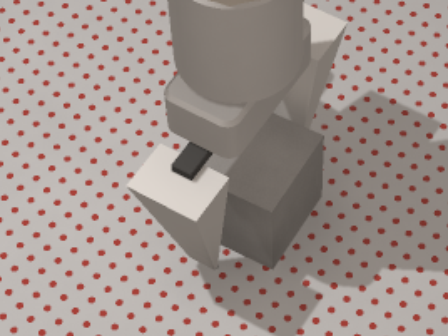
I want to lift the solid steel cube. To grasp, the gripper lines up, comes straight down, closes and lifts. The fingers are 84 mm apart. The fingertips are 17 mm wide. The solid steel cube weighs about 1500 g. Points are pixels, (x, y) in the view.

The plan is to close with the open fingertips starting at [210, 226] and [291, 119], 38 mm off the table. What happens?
It's held firmly, and lifts cleanly.
